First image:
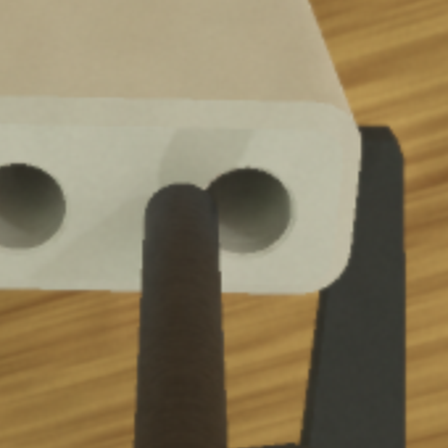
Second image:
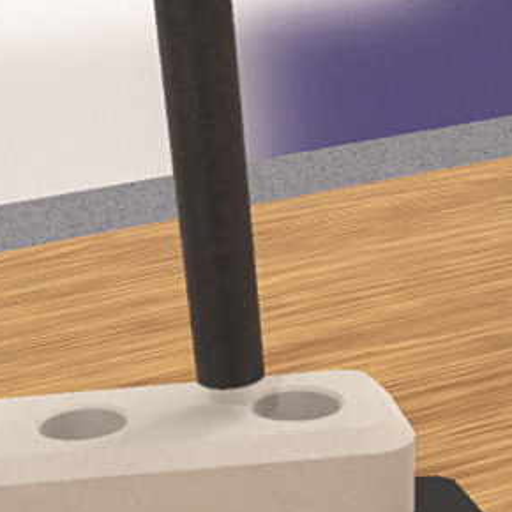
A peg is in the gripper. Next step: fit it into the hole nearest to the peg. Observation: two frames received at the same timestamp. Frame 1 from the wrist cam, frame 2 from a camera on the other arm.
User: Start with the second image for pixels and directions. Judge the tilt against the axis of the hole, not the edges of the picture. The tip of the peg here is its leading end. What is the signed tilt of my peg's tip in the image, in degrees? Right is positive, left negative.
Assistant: 3°
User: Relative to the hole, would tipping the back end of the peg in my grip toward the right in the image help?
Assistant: Yes
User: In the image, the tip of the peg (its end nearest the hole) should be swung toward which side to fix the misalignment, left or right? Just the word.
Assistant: left
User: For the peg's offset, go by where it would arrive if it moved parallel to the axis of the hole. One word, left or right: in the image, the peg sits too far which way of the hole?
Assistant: left
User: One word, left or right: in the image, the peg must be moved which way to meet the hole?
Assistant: right
